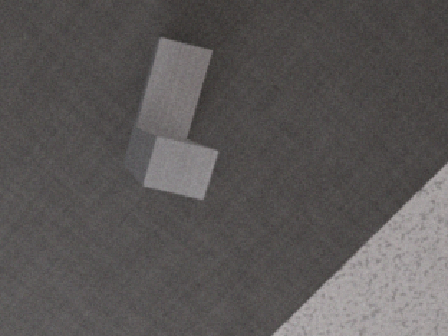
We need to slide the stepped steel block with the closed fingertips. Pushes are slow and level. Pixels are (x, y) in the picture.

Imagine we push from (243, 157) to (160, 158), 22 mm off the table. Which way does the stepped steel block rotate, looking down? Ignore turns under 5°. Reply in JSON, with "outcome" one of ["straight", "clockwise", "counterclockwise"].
{"outcome": "clockwise"}
